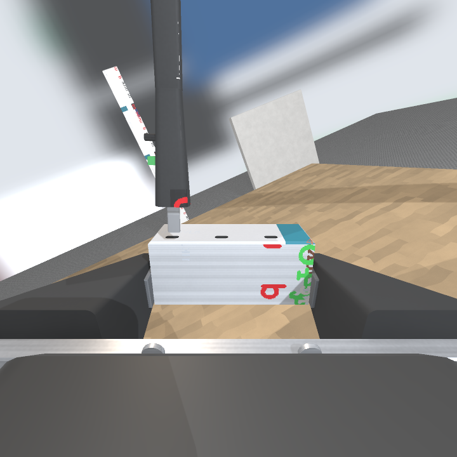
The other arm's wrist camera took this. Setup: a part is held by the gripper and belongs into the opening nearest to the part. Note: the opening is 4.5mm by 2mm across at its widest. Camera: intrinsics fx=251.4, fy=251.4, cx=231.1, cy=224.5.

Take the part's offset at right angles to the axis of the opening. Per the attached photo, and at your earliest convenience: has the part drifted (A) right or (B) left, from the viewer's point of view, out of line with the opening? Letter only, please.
A

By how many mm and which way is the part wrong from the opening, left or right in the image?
0.9 mm right

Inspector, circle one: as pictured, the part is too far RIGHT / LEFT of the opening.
Right

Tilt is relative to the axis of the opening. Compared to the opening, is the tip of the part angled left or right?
Left.

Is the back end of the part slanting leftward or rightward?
It slants rightward.

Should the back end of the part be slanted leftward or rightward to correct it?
It should be slanted leftward.

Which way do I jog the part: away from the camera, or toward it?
away
